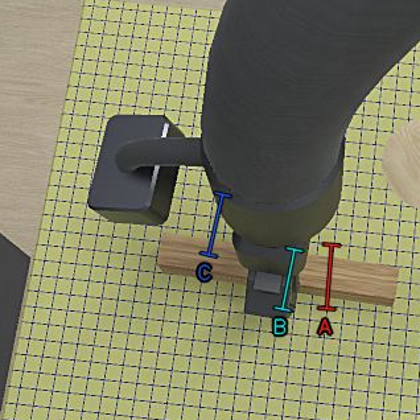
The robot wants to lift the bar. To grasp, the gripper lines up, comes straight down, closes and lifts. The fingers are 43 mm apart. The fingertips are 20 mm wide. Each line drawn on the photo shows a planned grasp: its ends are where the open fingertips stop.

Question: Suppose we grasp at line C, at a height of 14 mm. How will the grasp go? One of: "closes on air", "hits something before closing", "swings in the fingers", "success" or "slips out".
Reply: hits something before closing
